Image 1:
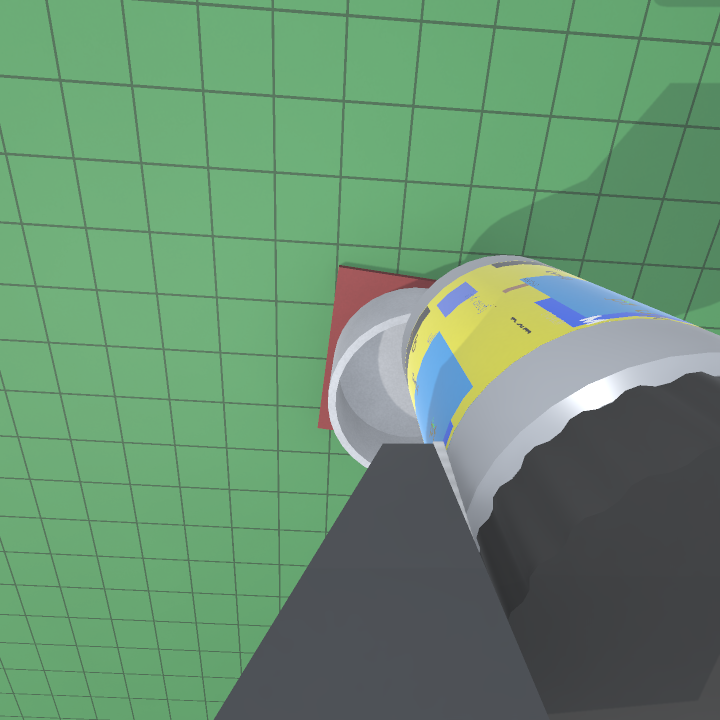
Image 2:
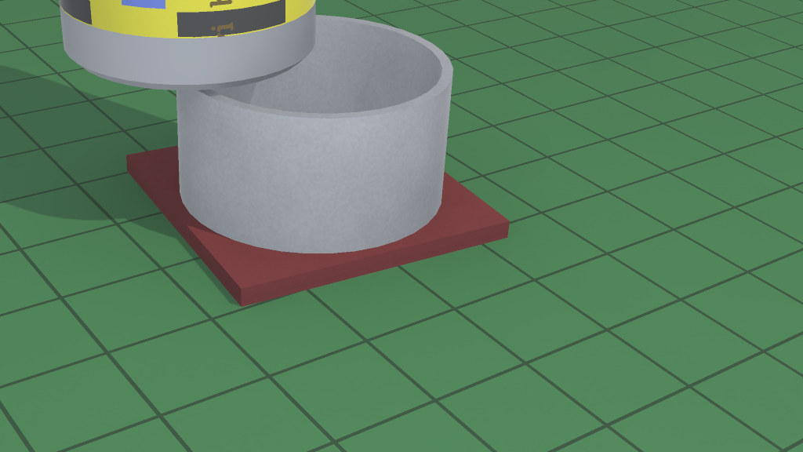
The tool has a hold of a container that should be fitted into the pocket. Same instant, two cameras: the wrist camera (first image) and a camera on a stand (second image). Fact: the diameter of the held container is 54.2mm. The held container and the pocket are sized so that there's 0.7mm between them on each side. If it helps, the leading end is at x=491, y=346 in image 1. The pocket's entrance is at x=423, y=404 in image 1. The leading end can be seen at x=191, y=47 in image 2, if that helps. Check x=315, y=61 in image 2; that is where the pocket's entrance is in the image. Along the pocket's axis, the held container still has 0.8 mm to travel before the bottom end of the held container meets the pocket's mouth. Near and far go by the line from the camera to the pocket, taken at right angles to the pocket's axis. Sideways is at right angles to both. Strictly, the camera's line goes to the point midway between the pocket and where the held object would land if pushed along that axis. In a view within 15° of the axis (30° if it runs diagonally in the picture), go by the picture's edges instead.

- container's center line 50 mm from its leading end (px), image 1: x=568, y=435
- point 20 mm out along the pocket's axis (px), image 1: x=432, y=438
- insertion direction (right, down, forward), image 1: [0.00, -0.39, 0.92]
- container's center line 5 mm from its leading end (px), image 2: x=190, y=25
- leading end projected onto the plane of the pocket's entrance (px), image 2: x=191, y=50
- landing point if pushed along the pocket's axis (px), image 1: x=490, y=345

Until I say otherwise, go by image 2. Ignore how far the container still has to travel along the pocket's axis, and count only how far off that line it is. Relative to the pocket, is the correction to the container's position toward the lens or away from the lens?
Toward the lens

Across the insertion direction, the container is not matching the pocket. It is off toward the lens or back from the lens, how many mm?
Back from the lens, 5 mm.

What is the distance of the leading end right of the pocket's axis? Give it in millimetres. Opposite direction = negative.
-27

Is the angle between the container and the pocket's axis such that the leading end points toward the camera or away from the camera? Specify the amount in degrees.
toward, 1 deg

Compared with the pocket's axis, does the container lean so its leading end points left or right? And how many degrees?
right, 1 deg

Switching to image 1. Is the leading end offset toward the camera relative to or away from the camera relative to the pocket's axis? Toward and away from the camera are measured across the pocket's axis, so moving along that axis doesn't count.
toward
